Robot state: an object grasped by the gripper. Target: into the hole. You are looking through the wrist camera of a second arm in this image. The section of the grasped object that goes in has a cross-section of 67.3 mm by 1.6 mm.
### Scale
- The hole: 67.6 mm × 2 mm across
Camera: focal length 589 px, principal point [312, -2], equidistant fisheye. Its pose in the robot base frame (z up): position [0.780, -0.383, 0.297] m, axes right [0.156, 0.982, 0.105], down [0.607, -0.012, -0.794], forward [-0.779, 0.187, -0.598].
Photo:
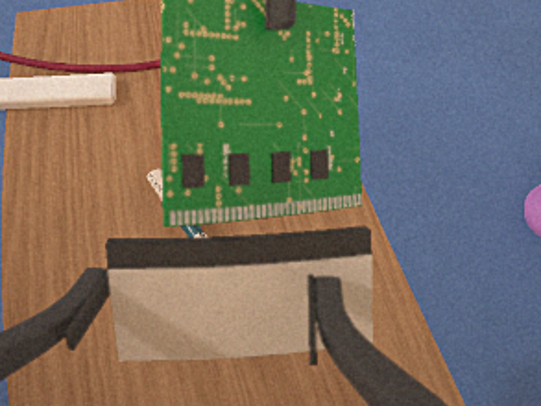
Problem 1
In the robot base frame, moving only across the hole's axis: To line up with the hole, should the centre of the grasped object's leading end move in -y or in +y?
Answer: -y
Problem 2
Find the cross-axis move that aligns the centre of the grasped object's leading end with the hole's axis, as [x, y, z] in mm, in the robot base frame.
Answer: [7.1, -10.5, 6.8]
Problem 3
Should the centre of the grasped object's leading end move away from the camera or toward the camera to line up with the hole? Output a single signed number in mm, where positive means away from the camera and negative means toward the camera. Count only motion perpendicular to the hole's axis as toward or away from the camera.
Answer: -10.7
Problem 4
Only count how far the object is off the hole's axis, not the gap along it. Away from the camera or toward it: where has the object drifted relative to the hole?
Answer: Away from it
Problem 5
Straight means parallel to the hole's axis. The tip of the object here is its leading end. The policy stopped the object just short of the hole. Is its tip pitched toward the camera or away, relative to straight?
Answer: Its tip is pitched toward the camera.
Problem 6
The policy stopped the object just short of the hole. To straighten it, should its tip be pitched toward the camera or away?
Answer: Its tip should be pitched away from the camera.
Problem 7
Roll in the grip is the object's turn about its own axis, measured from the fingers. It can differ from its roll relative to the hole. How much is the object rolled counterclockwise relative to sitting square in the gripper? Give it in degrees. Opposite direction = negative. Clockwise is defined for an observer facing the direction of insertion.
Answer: -11
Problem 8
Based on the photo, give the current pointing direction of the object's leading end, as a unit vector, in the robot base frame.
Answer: [0.78, -0.02, -0.62]
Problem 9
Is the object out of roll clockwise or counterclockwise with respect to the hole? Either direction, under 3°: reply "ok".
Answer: Counterclockwise
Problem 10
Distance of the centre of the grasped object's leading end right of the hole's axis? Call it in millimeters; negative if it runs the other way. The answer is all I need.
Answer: 9.7
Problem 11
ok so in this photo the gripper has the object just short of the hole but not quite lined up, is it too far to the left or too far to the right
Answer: too far to the right
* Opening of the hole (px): [239, 238]
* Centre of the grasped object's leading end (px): [273, 217]
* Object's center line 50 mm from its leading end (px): [268, 45]
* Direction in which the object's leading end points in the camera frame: [0.04, 0.97, -0.24]
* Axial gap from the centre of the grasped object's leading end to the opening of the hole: 2.8 mm
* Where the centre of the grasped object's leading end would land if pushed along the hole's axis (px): [273, 226]
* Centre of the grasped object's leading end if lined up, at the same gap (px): [238, 228]
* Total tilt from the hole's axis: 8°
